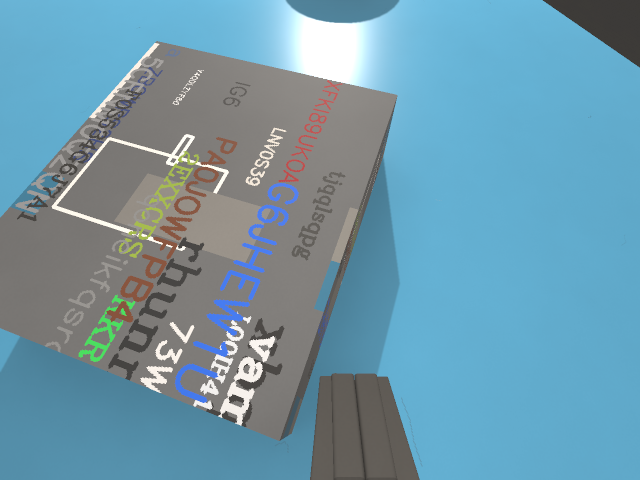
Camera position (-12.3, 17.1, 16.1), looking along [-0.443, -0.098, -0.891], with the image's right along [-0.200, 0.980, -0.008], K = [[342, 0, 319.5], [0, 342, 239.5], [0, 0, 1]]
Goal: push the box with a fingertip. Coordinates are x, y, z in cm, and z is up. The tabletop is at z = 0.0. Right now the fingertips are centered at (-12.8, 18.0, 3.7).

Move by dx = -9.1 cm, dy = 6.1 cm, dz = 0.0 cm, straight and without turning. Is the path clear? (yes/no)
yes

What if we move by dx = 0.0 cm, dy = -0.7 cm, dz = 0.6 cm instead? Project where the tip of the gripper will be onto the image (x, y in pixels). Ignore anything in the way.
(331, 396)
